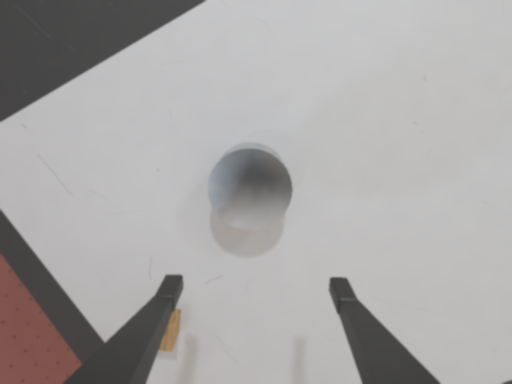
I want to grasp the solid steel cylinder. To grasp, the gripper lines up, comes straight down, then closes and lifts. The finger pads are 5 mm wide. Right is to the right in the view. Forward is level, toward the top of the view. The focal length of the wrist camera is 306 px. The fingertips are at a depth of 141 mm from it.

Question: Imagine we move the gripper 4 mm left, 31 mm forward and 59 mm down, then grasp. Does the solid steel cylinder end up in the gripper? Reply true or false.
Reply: true

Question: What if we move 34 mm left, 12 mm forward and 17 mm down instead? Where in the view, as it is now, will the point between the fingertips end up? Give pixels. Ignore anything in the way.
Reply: (189, 241)

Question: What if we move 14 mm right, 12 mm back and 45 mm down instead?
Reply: (279, 258)

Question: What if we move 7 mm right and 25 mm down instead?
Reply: (270, 256)

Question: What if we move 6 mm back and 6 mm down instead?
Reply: (256, 286)

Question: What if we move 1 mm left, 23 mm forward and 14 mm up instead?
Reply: (254, 252)

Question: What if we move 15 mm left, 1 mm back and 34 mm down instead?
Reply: (230, 250)
